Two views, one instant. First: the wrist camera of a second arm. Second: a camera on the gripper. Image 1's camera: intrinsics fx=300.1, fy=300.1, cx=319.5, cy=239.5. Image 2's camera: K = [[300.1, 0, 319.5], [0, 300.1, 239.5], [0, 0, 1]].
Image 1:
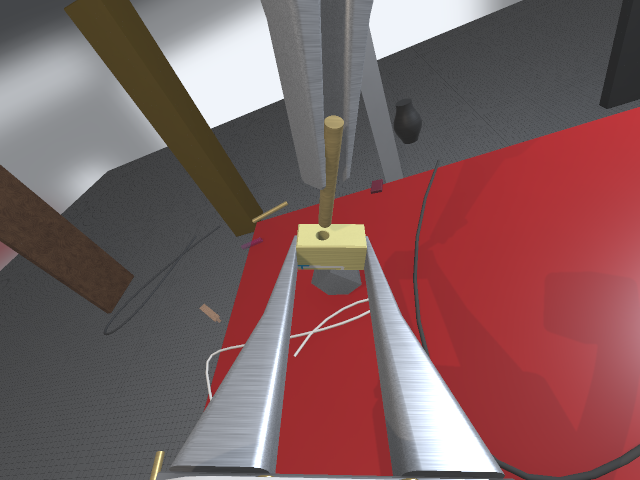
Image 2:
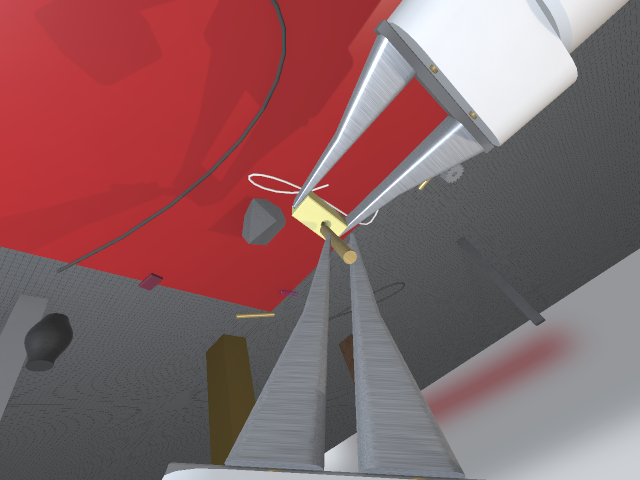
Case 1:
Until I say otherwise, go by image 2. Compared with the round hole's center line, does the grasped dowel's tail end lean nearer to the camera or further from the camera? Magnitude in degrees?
nearer, 11.2 degrees
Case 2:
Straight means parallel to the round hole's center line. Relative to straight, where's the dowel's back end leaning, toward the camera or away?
It's leaning toward the camera.
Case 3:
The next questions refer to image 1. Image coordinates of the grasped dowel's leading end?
(324, 222)
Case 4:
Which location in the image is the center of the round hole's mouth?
(322, 235)
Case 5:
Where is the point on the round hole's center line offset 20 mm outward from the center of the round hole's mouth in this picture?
(322, 205)
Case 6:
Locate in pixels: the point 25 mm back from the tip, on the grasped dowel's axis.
(327, 191)
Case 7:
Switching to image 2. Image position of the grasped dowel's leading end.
(324, 230)
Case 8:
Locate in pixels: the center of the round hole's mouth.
(326, 224)
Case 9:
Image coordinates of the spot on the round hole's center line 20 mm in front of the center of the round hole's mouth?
(328, 237)
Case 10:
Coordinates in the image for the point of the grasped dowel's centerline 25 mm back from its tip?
(333, 239)
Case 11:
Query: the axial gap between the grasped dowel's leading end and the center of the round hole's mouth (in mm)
8 mm
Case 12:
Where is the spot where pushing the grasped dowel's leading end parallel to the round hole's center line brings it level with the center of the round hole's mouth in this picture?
(323, 225)
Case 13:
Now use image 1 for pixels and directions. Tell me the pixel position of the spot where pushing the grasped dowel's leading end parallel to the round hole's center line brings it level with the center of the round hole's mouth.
(324, 233)
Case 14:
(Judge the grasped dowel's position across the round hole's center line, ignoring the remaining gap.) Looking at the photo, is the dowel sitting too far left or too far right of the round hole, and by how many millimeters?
Too far right, 1 mm
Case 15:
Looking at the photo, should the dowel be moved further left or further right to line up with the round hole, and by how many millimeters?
Further left, 1 mm
